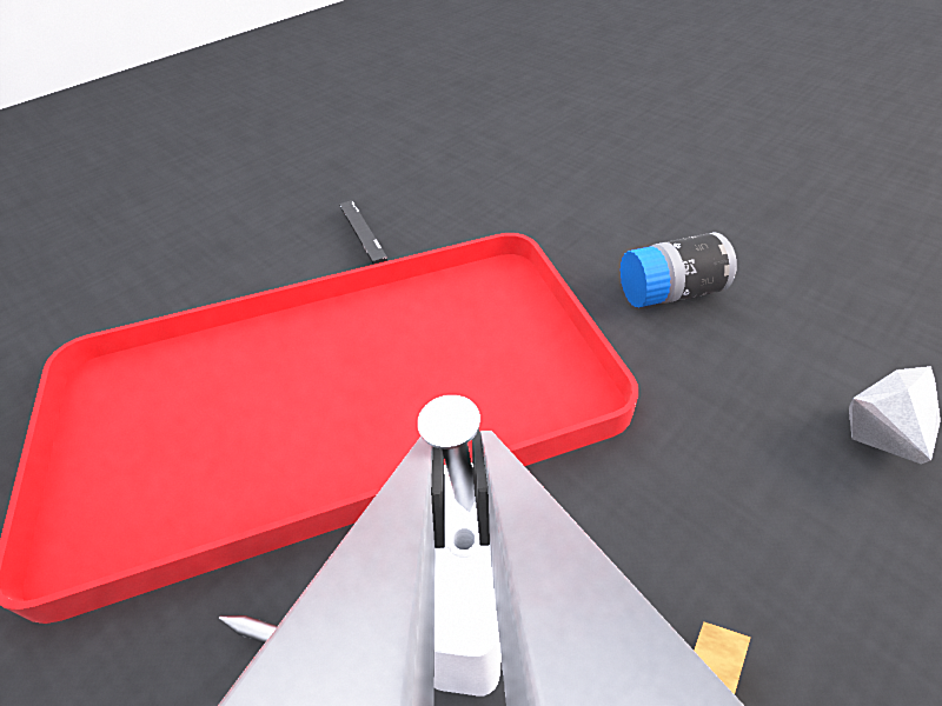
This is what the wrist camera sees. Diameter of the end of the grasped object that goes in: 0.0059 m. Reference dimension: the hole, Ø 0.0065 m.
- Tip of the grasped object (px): [469, 511]
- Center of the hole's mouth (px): [463, 538]
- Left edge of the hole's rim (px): [452, 540]
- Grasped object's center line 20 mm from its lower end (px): [460, 471]
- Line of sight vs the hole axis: 24.1°
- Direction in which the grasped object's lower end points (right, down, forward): [0.10, 0.68, 0.73]
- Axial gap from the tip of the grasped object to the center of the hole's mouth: 15 mm
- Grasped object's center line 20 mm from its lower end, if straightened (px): [465, 471]
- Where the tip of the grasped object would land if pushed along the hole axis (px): [472, 536]

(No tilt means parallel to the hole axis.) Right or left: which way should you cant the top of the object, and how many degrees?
Right, 3.3 degrees

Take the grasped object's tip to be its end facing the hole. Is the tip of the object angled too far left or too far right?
Too far right

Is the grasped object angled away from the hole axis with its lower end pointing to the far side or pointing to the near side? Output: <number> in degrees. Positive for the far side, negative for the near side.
-0.6

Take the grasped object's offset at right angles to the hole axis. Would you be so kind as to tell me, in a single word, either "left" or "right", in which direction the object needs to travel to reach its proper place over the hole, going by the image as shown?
left
